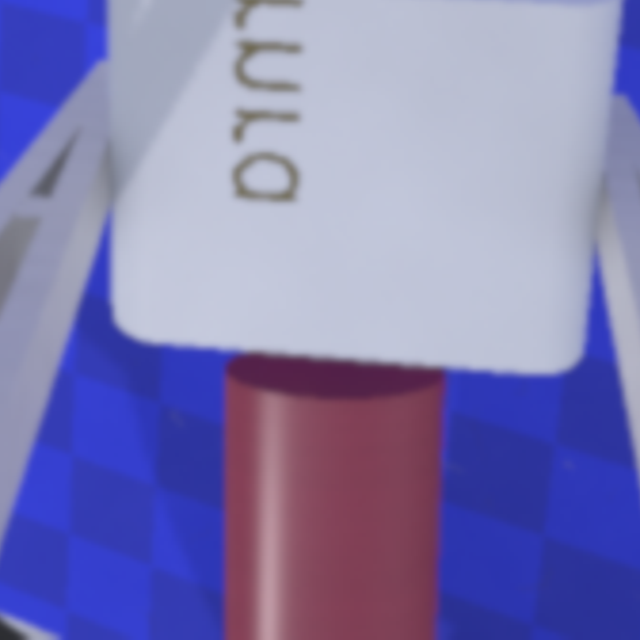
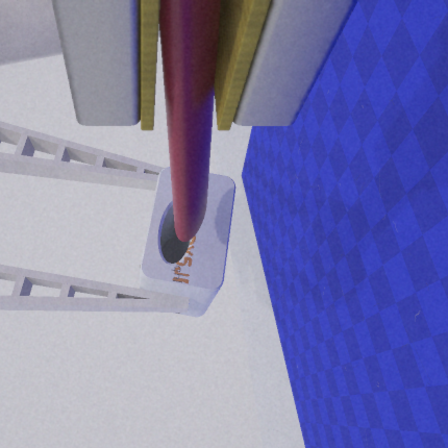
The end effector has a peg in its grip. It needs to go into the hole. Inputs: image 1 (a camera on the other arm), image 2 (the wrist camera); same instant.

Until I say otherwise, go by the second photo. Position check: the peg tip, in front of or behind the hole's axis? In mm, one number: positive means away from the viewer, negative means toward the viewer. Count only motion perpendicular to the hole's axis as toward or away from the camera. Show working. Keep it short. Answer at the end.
The second photo: leading end at (191, 209), hole at (177, 230)
The first photo: leading end at (334, 370), hole at (319, 285)
Let g be the gap along the axis, d the offset away from the second photo's camera, and s the offset to the right in the second photo
s ≈ 2.8 mm
In the second photo it looks 6.7 mm out along the axis: 0.42 g + 0.91 d - 0.02 s = 6.7
In the first photo it looks 7.6 mm out along the axis: 0.77 g - 0.64 s = 7.6
Solving: g = 12.2 mm, d = 1.8 mm
Answer: 1.8
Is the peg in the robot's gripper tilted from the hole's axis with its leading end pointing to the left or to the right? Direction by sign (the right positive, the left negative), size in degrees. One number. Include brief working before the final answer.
Leading end at (191, 209)
50 mm back along its center line: (190, 80)
If it were straight, that would be at (220, 89)
The difference has a component of 31.0 px to the left
At about 5.3 px/mm, that's 31.0 / 5.3 = 5.8 mm
Its rear end leans asin(5.8 / 50) = 7° that way, so its leading end points to the right
Answer: 7
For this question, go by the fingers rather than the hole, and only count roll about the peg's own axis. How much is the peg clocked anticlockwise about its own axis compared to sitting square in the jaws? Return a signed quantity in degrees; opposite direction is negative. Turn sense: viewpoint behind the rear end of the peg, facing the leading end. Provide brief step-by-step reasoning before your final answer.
Across its leading end, its midline runs from (176, 207) to (205, 212)
Square in the fingers, that would run from (176, 210) to (205, 209)
So it's rolled about 15° clockwise
Answer: -15
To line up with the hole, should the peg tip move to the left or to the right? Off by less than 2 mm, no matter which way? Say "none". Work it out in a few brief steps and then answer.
Leading end at (191, 209), hole at (177, 230)
Gap along the axis ≈ 12.3 mm
Pushed straight in, it lands at (186, 227)
Its miss has a component of 8.8 px to the right
Scale that way ≈ 3.11 px/mm
Offset = 8.8 / 3.11 = 2.8 mm
Answer: left
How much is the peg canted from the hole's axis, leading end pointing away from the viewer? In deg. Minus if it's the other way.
-1
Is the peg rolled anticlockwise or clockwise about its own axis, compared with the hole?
clockwise
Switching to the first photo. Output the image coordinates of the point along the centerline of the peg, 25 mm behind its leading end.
(331, 589)
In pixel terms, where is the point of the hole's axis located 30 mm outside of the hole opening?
(309, 533)
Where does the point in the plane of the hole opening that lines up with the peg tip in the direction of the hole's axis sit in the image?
(339, 265)
